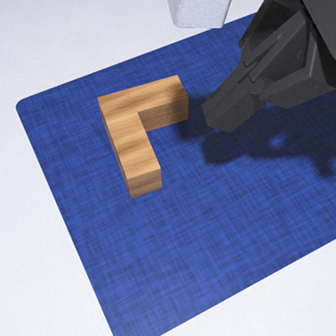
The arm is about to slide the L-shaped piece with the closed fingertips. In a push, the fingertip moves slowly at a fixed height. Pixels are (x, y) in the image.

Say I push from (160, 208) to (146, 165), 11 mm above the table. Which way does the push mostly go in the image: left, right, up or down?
up

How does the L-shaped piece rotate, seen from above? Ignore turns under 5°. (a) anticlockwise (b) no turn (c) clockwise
b
